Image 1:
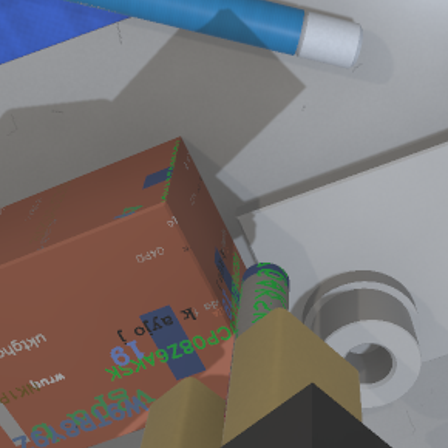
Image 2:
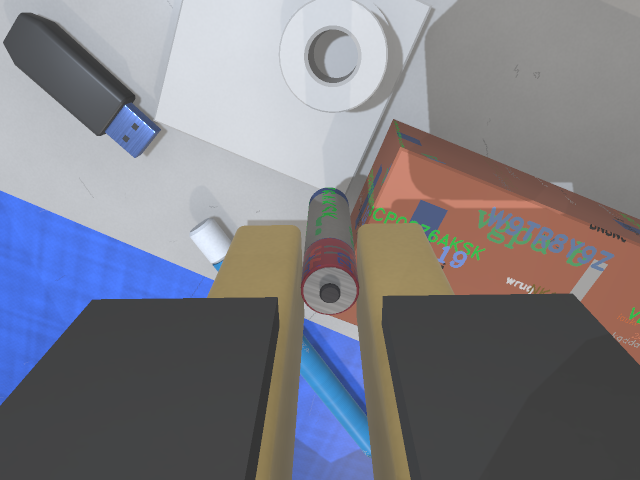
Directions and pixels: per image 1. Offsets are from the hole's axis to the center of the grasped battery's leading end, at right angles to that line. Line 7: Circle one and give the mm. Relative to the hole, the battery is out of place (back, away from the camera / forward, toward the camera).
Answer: Forward, toward the camera, 30 mm

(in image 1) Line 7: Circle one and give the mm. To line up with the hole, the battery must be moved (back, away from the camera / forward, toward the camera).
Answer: Back, away from the camera, 30 mm

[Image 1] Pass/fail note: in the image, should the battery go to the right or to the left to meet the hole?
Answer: To the right

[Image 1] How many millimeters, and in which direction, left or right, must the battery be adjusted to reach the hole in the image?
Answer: 21 mm, right

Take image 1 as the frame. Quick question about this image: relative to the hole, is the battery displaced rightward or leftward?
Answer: It's displaced leftward.

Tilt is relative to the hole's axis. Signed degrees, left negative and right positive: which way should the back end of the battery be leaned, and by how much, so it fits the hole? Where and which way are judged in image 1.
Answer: +4°

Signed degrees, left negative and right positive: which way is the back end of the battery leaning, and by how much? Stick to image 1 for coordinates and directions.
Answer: -4°

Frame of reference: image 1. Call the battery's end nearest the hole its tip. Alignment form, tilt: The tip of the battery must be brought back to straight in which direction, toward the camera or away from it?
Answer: The tip must be brought back 3° away from the camera.

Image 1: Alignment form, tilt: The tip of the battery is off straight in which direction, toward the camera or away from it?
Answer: The tip is off straight by 3° toward the camera.

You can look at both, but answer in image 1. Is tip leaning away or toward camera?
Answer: toward
